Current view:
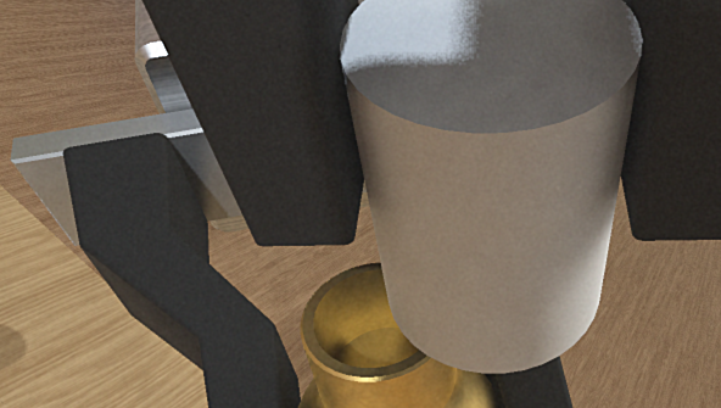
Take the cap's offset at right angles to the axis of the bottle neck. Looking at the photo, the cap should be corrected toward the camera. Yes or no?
Yes
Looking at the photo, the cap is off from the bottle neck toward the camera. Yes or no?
No
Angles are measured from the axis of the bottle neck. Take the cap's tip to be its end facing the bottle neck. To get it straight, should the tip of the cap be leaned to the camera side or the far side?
Lean it 3° to the camera side.
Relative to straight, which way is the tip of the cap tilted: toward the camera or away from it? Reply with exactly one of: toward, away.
away
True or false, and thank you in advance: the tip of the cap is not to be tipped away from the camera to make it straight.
True
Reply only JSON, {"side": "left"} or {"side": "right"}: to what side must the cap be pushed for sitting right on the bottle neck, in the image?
{"side": "left"}
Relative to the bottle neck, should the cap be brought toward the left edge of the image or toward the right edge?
It should be brought toward the left edge.
